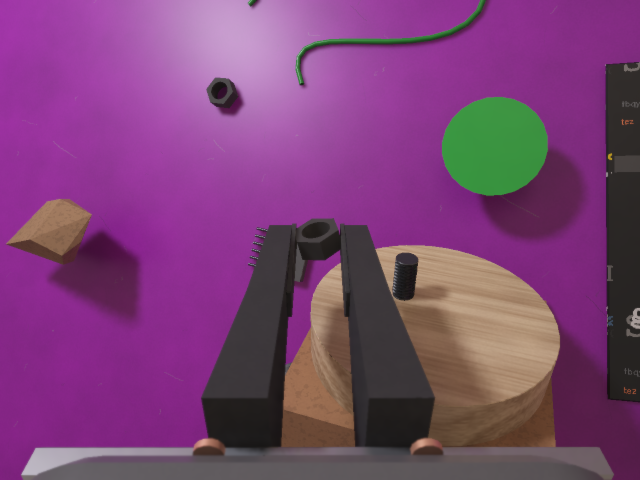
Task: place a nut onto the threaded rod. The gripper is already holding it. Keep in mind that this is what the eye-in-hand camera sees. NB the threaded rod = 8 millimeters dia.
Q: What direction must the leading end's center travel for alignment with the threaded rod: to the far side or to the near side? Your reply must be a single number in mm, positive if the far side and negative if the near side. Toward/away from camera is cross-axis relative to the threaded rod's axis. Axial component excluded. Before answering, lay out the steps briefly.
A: Leading end at (320, 248), threaded rod at (407, 258)
Gap along the axis ≈ 11.5 mm
Pushed straight on, it lands at (320, 278)
Its miss has a component of 25.9 px to the near side
Scale that way ≈ 1.74 px/mm
Offset = 25.9 / 1.74 = 14.9 mm
So: 14.9

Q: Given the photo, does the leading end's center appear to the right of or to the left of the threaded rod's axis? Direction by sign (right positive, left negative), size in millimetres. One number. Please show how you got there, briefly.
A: Leading end at (320, 248), threaded rod at (407, 258)
Gap along the axis ≈ 11.5 mm
Pushed straight on, it lands at (320, 278)
Its miss has a component of 84.8 px left
Scale that way ≈ 3.04 px/mm
Offset = 84.8 / 3.04 = 27.9 mm
So: -27.9

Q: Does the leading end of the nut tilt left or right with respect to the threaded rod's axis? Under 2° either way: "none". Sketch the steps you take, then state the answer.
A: Leading end at (320, 248)
10 mm back along its center line: (313, 221)
If it were straight, that would be at (321, 220)
The difference has a component of 7.7 px left
At about 3.35 px/mm, that's 7.7 / 3.35 = 2.3 mm
Its back end leans asin(2.3 / 10) = 13° that way, so its leading end points right
So: right
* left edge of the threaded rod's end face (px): (395, 257)
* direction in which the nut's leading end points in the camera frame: [0.23, 0.82, 0.52]
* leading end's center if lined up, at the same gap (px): (410, 229)
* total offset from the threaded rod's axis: 31.6 mm
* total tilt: 14°
